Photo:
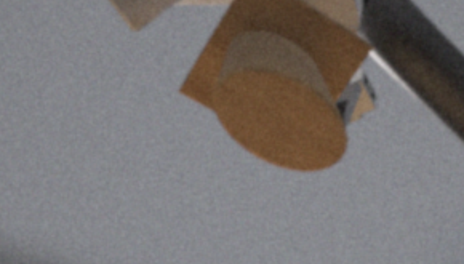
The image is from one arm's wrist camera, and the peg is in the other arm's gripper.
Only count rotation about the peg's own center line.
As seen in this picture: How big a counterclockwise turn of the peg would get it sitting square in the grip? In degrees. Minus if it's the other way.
-28
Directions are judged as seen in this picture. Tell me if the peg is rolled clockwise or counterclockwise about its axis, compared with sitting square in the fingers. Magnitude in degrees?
28° counterclockwise
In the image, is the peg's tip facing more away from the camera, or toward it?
Toward
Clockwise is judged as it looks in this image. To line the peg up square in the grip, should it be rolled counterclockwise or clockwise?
Clockwise
